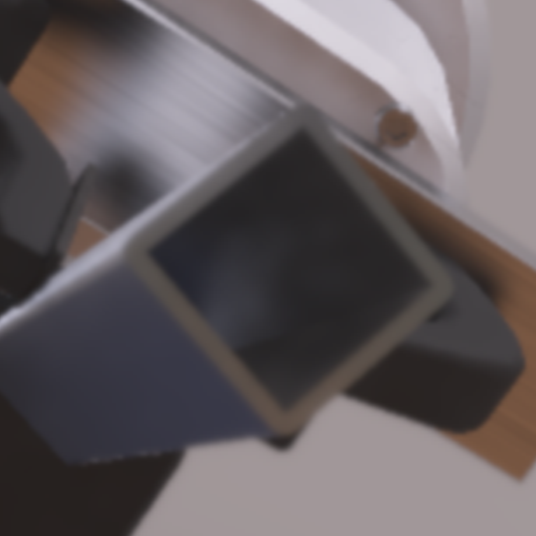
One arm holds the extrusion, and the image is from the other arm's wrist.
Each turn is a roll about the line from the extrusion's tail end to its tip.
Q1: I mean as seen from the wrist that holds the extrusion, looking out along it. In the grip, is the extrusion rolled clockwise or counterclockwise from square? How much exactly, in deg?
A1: Counterclockwise, 19°
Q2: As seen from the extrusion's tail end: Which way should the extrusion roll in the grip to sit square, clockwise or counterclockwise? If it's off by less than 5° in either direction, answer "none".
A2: Clockwise
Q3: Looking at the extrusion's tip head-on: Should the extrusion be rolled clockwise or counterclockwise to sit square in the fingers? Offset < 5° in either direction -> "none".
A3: Counterclockwise
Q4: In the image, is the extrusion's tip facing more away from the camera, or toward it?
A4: Toward
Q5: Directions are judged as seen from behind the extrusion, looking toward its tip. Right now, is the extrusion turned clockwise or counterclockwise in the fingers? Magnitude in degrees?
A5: Counterclockwise, 19°
